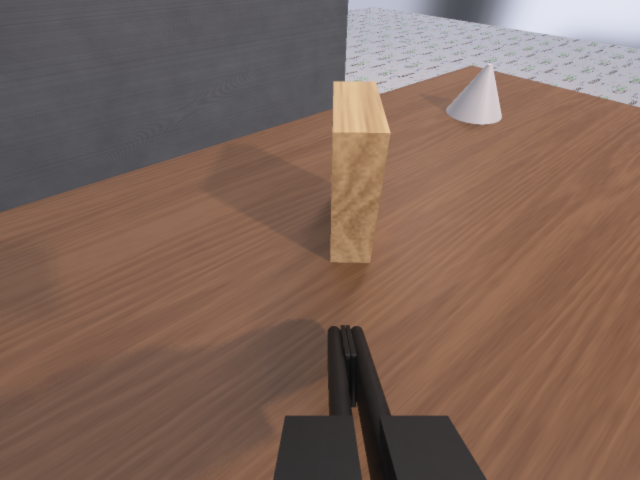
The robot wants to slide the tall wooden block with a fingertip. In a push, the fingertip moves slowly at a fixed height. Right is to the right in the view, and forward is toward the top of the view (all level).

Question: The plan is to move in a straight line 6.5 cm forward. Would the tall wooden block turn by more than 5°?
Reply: No
